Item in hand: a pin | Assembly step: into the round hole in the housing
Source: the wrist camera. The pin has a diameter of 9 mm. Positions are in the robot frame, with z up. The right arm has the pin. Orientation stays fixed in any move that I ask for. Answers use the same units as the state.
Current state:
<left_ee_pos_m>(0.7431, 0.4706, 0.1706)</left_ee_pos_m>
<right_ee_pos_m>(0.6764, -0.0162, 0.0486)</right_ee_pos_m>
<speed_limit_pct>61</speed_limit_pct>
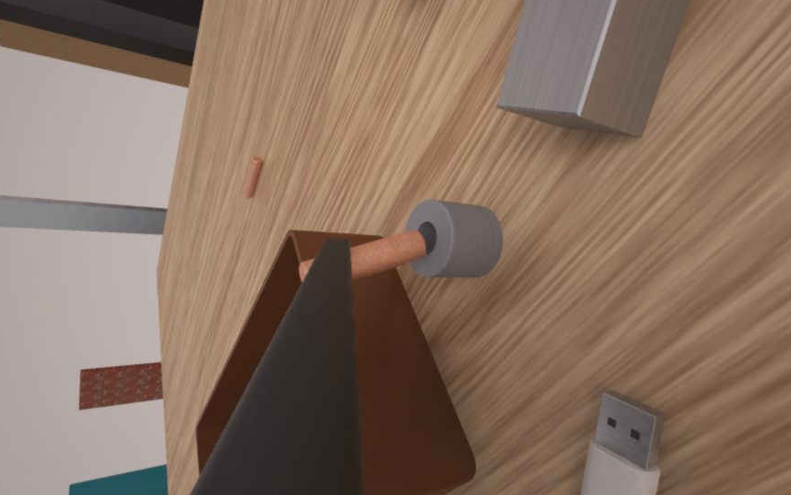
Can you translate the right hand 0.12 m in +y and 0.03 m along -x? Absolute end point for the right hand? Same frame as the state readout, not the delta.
(0.6464, 0.1038, 0.0486)
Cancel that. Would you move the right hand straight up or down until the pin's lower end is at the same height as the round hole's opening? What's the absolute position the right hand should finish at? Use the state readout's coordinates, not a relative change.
(0.6764, -0.0162, 0.0442)
